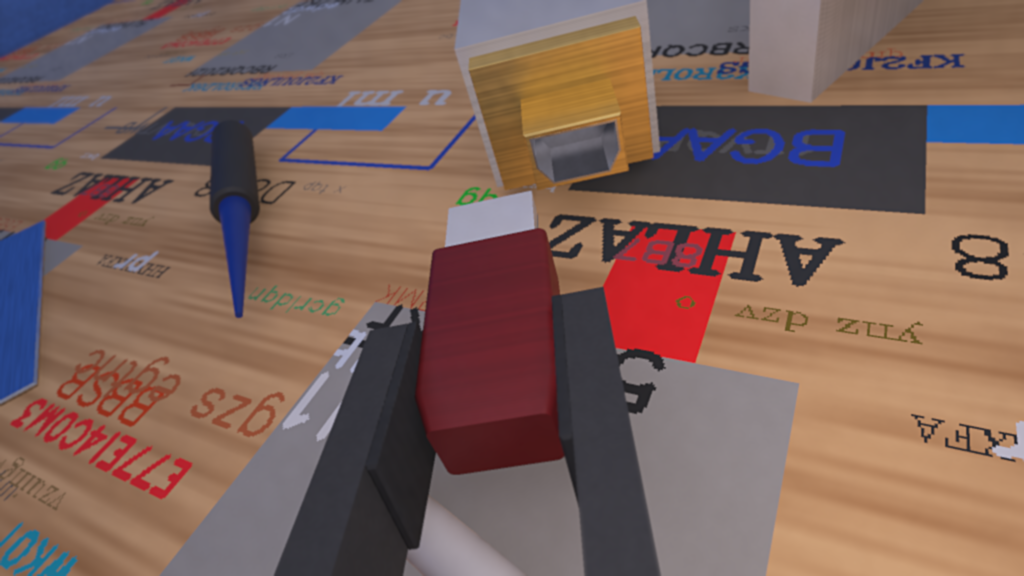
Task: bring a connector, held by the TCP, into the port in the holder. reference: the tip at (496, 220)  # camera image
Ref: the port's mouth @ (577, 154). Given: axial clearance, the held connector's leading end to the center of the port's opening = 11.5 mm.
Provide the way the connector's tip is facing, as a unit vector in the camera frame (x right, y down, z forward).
[-0.02, -0.67, 0.74]
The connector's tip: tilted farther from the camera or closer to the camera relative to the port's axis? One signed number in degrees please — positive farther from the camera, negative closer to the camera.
0
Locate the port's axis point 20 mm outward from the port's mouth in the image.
(588, 209)
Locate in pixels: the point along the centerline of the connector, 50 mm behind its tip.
(497, 424)
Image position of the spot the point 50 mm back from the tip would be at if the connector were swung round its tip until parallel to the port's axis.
(497, 424)
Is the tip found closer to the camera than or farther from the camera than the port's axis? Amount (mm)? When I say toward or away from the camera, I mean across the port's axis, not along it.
Farther, 6.7 mm
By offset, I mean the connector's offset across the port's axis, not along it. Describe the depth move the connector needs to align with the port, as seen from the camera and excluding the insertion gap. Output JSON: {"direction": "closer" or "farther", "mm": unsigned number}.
{"direction": "closer", "mm": 6.7}
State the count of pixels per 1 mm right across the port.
4.7
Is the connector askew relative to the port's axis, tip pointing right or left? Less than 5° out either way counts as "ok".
ok
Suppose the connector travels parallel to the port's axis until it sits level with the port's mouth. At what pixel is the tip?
(496, 189)
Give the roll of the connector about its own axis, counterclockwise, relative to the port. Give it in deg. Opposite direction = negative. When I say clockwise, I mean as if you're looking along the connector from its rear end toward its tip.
0
